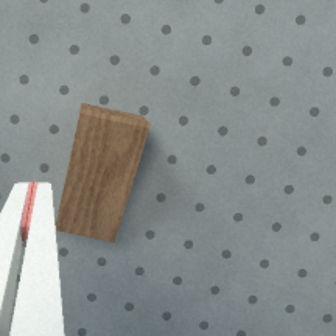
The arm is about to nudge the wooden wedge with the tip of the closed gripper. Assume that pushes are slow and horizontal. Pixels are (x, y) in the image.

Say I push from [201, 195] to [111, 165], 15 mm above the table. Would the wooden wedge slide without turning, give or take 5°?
Yes

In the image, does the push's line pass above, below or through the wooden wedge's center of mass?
Through it

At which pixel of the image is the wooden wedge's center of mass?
[102, 160]

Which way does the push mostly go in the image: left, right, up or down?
left
